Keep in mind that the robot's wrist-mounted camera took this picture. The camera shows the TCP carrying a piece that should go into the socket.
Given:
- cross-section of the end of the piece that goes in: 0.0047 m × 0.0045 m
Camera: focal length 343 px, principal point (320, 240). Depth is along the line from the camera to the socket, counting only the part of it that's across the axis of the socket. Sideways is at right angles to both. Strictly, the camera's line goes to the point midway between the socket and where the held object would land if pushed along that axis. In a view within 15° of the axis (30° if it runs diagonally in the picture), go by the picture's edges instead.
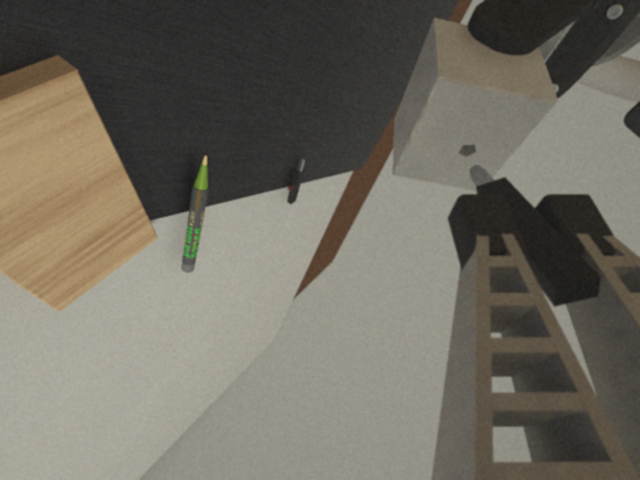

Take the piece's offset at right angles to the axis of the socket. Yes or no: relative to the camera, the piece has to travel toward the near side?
No

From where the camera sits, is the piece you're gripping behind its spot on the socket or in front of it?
In front

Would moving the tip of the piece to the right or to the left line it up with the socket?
Left

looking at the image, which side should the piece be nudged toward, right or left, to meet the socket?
left

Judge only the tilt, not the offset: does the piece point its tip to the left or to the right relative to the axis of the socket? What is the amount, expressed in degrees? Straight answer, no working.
16° left

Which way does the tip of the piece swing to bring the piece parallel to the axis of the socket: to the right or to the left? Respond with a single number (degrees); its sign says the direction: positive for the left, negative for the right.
-16

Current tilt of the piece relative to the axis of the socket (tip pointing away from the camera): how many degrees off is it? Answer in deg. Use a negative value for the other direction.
16

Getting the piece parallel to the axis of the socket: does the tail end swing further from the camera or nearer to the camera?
Further
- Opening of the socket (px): (467, 150)
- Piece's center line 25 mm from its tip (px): (511, 214)
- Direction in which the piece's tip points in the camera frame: [-0.01, -0.61, 0.80]
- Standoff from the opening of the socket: 9.2 mm
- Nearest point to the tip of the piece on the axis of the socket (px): (470, 171)
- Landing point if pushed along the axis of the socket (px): (471, 147)
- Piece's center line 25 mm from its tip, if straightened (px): (483, 238)
